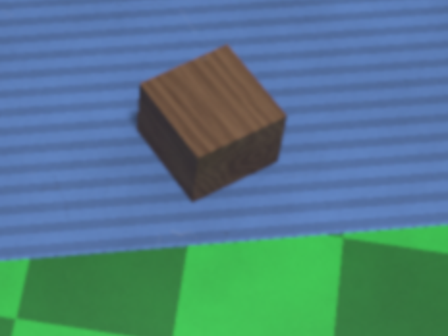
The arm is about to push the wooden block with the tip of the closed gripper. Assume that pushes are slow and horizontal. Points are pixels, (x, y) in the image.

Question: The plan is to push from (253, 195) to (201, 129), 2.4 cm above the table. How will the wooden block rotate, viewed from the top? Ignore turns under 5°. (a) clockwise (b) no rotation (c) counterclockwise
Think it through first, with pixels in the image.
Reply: In the image, it goes mostly up.
The center of mass is at (209, 123). Projected to the push's height, it's at (211, 108).
The push's line passes left of the center of mass.
Pushing up, left of the center of mass, turns it clockwise.
Answer: a
